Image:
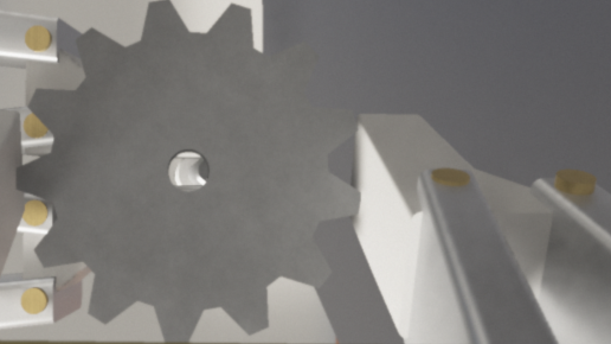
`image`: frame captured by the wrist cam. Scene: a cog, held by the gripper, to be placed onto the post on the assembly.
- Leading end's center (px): x=188, y=171
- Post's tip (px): x=210, y=170
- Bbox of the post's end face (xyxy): [198, 158, 221, 182]
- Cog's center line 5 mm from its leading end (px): x=188, y=171
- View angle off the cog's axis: 1 degree
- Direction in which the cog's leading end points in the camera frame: [0.03, 0.05, 1.00]
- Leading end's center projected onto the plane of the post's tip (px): x=188, y=172
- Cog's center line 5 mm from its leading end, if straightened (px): x=189, y=171

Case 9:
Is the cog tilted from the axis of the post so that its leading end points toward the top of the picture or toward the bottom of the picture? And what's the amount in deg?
Down, 1 degree

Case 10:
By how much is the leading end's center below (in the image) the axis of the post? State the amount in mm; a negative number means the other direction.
0

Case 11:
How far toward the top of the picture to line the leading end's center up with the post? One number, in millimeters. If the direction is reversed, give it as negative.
0

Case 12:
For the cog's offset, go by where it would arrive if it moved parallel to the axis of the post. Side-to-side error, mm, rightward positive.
-4 mm

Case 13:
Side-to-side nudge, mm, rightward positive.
4 mm
